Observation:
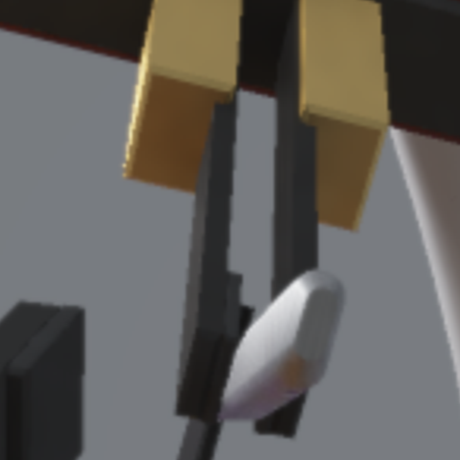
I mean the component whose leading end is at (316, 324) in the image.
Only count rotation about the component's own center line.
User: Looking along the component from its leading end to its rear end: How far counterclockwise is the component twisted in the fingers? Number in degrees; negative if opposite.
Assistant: -5

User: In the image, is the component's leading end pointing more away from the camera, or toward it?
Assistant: Toward
